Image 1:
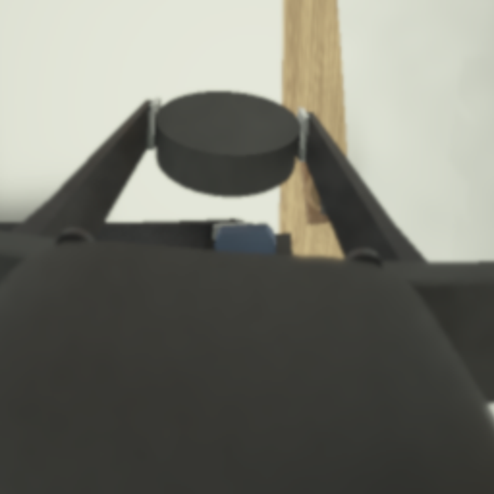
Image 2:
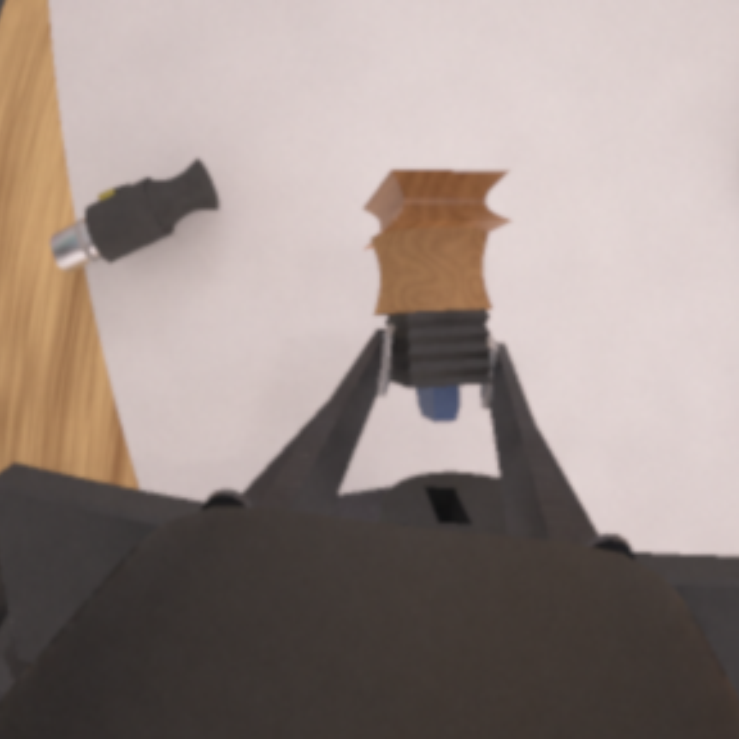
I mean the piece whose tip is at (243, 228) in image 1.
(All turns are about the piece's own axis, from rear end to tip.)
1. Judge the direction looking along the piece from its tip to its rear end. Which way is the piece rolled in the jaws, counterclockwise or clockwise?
Clockwise
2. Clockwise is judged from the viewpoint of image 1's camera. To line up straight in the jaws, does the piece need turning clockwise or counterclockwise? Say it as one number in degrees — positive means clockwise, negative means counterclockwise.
-14
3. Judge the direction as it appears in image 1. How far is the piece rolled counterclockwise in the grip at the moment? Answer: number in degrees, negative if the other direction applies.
-14
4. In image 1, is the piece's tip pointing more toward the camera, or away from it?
Toward
